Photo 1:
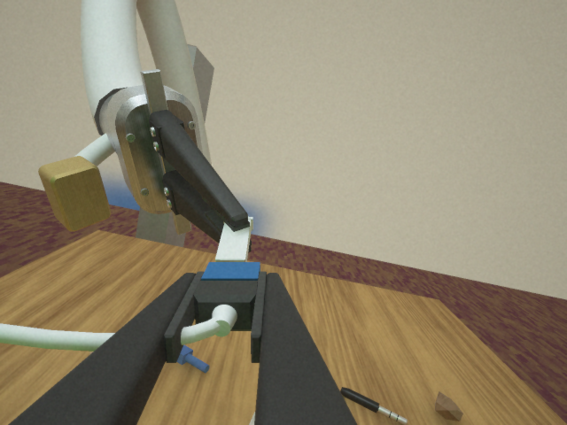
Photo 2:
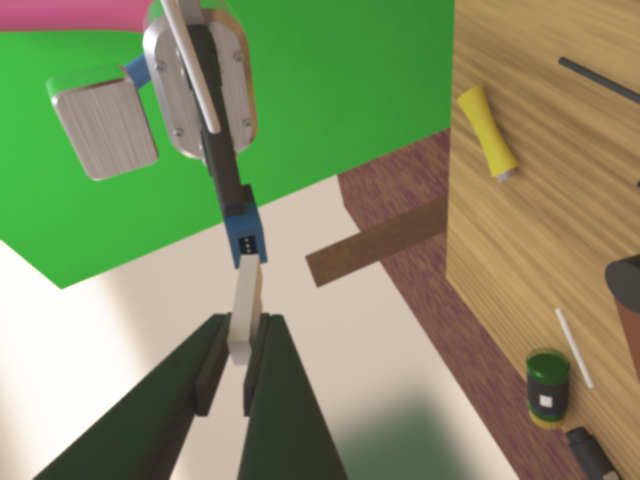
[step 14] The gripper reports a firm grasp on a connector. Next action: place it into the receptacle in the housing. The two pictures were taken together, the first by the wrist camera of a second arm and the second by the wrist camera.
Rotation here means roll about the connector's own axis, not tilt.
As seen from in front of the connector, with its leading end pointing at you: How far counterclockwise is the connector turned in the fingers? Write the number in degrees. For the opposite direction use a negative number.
-3
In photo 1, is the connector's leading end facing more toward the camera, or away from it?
Toward
